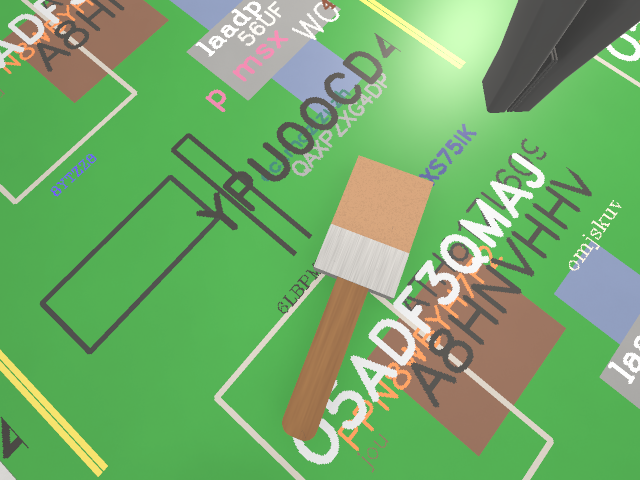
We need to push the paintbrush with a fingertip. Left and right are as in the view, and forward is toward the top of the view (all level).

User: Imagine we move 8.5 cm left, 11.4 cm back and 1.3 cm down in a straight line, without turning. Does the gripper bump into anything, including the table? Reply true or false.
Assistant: false
